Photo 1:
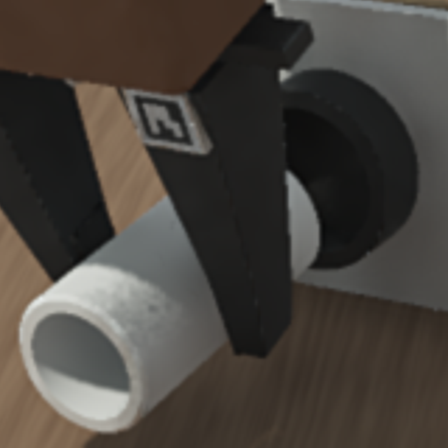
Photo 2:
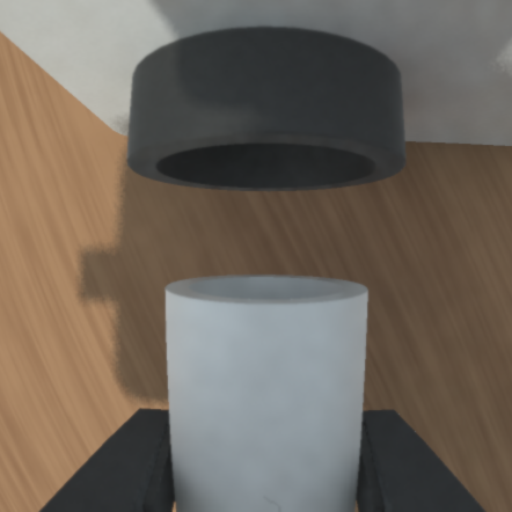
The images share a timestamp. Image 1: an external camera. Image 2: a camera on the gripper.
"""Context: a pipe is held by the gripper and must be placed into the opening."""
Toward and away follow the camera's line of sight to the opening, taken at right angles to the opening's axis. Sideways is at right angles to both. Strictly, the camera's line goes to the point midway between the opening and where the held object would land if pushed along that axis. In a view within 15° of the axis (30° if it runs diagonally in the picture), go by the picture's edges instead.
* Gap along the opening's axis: 20.8 mm
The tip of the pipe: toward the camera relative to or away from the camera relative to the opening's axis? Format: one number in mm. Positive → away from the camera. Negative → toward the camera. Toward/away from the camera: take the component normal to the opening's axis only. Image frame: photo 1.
+0.5
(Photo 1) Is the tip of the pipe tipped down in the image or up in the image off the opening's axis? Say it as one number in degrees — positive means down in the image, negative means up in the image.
-5
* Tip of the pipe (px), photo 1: (258, 214)
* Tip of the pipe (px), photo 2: (266, 286)
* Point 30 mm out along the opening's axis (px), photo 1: (236, 225)
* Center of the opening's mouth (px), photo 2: (266, 170)
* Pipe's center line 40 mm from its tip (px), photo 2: (265, 484)
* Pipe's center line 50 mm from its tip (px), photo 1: (137, 317)
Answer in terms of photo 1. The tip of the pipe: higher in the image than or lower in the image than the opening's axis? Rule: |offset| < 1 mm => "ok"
ok
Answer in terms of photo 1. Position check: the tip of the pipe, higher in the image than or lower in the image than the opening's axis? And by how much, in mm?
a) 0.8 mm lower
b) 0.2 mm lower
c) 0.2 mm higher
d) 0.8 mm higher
a
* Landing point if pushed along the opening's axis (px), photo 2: (266, 171)
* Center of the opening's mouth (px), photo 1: (304, 180)
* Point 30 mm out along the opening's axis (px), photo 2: (266, 338)
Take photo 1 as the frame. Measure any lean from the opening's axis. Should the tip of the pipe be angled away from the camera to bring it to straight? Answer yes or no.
yes
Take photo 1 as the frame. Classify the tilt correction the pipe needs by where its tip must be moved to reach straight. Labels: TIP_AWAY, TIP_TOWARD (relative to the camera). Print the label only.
TIP_AWAY
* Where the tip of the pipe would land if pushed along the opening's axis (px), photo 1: (304, 184)
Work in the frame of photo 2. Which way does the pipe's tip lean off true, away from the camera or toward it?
Toward
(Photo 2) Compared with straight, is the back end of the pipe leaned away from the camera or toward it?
Away from the camera
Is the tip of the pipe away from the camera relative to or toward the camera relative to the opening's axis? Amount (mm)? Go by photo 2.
Away, 0.9 mm
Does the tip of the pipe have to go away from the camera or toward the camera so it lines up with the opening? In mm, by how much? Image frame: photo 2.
Toward, 0.9 mm
